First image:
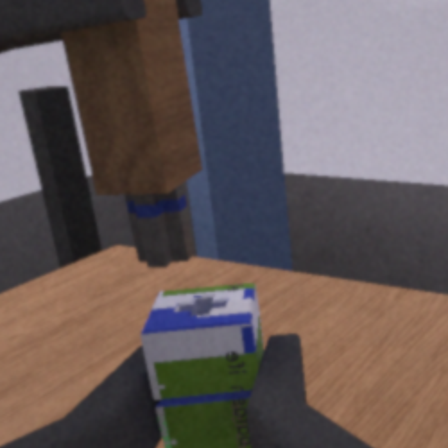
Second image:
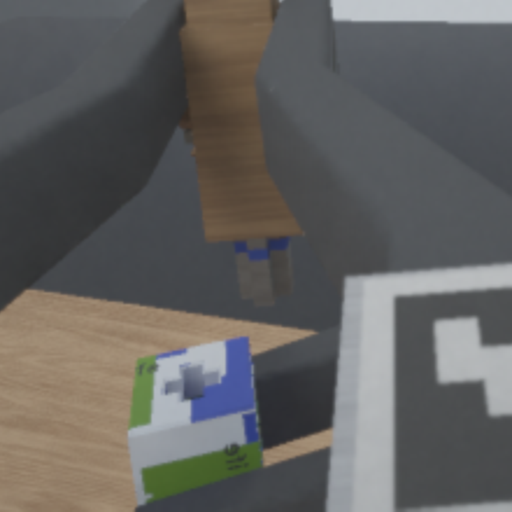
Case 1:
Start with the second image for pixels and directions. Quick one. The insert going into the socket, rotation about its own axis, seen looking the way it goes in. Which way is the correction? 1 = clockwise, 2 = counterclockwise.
2
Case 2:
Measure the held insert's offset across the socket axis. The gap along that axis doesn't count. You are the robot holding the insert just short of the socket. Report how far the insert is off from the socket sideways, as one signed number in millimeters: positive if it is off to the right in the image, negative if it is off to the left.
+10.7 mm
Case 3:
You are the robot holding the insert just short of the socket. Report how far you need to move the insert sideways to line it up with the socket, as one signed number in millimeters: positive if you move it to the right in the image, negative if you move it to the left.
-10.7 mm
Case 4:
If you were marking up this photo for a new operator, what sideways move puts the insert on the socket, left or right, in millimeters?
Left, 10.7 mm
